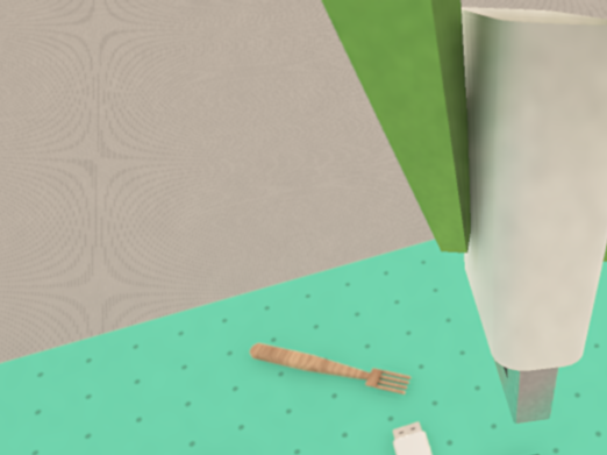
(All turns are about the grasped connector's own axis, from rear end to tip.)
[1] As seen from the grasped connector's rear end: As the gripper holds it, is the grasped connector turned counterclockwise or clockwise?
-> Counterclockwise
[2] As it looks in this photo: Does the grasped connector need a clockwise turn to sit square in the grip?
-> Yes
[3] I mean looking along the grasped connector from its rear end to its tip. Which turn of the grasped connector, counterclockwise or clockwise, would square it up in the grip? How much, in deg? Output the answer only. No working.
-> 16 degrees clockwise
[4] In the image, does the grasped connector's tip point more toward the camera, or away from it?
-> Away
